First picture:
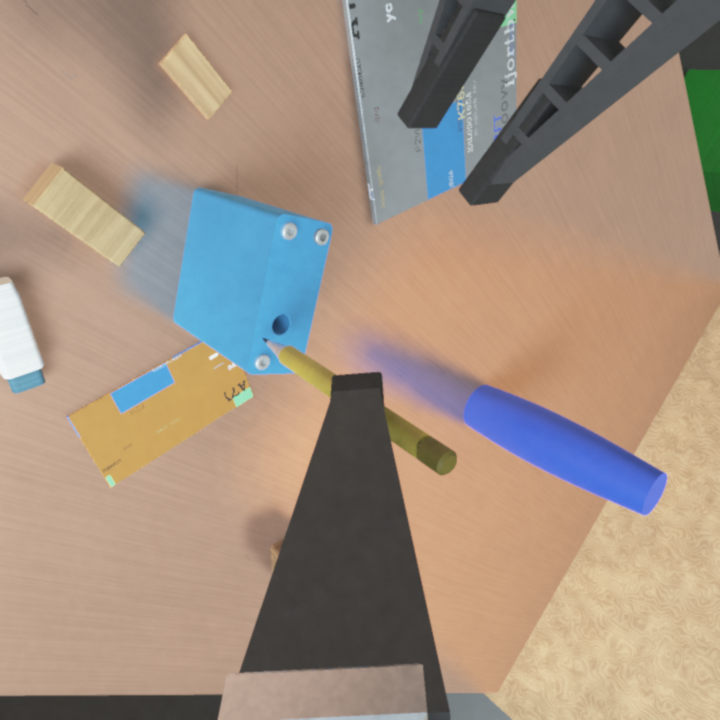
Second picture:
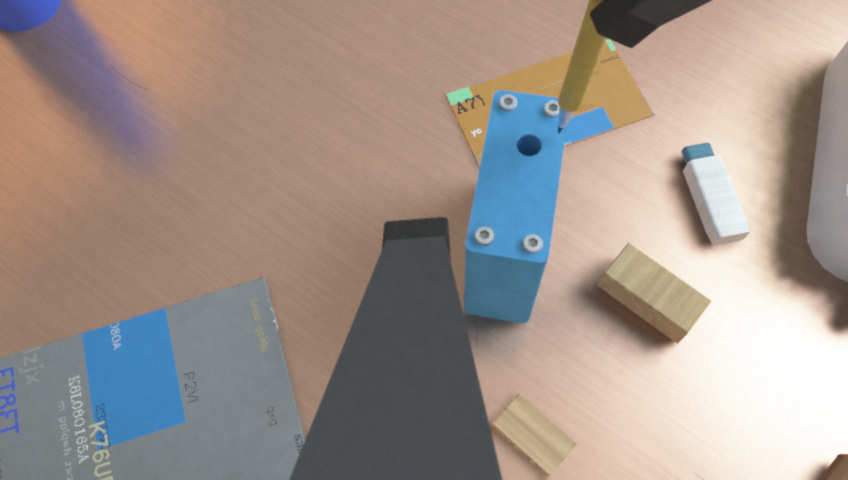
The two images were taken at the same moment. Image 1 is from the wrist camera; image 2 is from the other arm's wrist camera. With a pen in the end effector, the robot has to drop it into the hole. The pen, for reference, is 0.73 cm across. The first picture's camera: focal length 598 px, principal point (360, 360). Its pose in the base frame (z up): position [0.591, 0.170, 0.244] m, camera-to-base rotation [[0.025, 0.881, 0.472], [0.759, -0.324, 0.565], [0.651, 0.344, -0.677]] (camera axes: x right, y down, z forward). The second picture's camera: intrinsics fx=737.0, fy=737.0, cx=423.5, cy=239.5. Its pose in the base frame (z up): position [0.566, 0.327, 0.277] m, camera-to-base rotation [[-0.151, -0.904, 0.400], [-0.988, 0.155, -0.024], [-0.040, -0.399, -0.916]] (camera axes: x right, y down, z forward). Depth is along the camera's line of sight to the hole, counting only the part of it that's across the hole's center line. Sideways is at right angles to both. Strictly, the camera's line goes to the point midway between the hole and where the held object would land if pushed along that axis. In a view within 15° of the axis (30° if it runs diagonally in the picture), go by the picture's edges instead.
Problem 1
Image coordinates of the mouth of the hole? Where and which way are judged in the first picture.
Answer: (281, 324)
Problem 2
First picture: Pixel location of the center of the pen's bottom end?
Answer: (263, 338)
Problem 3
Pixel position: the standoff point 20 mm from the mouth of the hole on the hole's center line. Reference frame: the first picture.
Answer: (312, 341)
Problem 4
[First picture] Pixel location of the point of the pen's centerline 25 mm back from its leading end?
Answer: (299, 362)
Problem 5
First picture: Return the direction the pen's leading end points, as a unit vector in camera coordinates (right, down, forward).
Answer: [-0.61, -0.36, 0.71]
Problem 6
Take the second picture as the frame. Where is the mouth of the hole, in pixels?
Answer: (528, 145)
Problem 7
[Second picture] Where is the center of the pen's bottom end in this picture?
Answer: (559, 132)
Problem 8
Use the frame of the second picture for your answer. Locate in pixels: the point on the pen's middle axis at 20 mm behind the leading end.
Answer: (571, 97)
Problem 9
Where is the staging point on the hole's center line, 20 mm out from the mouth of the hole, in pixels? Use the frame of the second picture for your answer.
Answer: (534, 111)
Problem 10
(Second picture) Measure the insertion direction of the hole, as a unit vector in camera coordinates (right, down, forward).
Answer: [0.04, 0.40, 0.92]
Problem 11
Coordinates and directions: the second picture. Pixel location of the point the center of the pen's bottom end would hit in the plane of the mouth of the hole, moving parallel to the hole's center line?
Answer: (558, 136)
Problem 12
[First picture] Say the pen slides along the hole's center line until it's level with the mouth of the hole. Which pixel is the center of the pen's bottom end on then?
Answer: (259, 336)
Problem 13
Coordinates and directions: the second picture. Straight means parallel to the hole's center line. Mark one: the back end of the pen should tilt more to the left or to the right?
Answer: left
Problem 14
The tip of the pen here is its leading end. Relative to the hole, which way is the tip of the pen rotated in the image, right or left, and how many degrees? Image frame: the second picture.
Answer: Left, 3.1 degrees
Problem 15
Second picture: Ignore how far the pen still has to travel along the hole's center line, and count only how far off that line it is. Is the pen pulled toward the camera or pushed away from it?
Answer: pushed
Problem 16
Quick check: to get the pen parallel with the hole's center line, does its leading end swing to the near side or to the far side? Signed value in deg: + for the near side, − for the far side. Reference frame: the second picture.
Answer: -1.1
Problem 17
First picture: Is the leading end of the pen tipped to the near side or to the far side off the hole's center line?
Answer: Far side
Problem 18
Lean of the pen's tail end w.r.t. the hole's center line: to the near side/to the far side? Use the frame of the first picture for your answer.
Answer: Near side
